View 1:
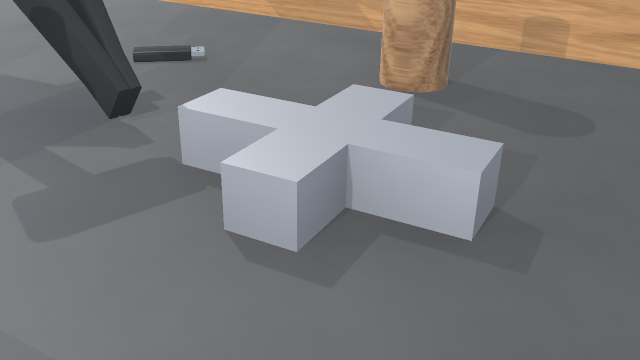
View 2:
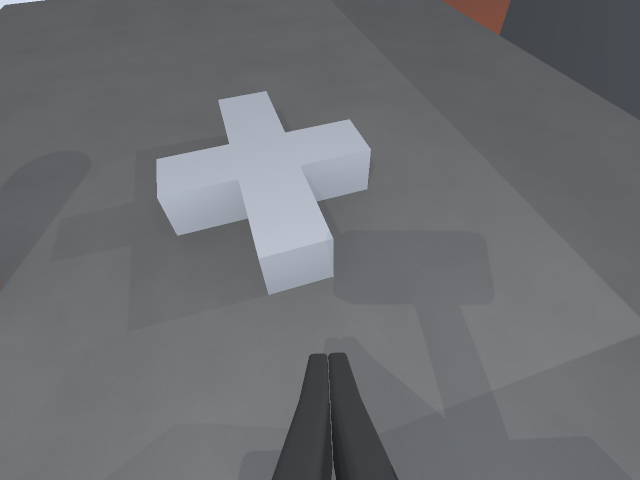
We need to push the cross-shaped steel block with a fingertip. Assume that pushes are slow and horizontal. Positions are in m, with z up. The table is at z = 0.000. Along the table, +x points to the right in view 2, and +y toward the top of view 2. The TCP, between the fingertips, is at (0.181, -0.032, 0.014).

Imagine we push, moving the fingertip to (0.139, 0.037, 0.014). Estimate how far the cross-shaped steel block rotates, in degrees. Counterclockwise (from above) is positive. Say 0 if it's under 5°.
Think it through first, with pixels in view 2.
The push goes from (329, 385) to (234, 227).
In view 2, it goes mostly up.
The center of mass is at (267, 174).
The push's line passes left of the center of mass.
Pushing up, left of the center of mass, turns it clockwise.
Answer: -17
